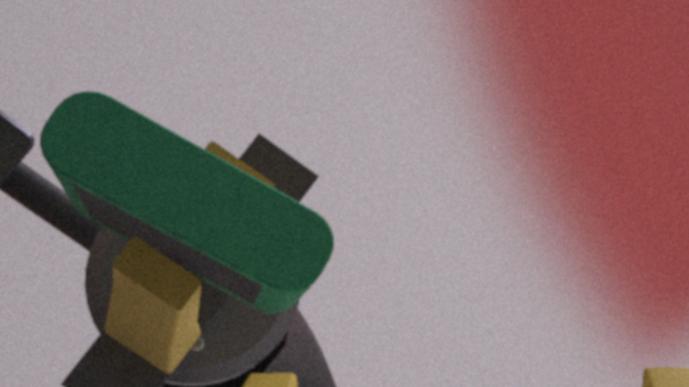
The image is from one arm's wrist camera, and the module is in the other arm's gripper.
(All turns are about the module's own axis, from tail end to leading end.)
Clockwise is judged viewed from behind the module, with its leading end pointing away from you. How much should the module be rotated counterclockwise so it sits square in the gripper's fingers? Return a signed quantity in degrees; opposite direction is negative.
6
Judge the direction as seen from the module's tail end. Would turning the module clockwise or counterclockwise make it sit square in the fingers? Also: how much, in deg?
6° counterclockwise
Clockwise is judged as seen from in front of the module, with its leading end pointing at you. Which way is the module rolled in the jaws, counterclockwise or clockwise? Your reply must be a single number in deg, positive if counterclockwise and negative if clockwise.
6
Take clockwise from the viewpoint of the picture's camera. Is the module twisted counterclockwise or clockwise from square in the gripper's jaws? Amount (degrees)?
6° counterclockwise
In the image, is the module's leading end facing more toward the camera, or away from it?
toward
